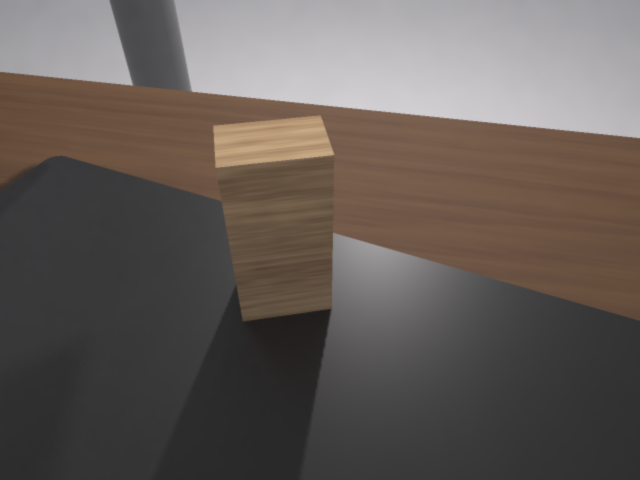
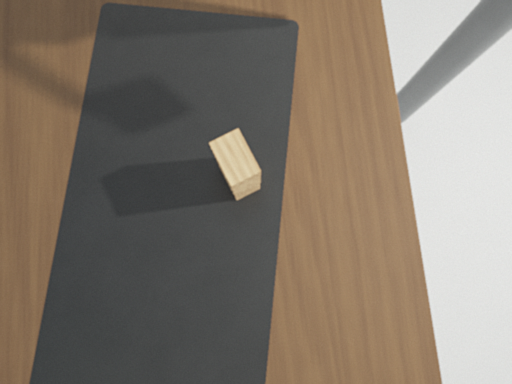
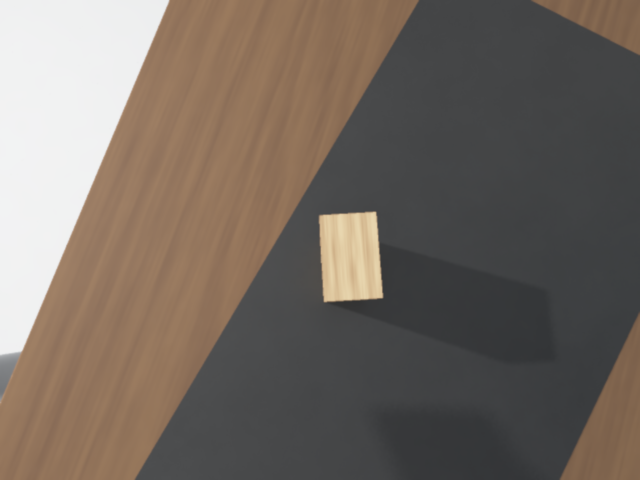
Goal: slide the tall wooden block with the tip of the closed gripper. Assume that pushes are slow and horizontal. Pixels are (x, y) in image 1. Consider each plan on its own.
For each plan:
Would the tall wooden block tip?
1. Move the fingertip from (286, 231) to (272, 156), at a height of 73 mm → Yes
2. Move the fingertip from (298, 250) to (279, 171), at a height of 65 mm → Yes
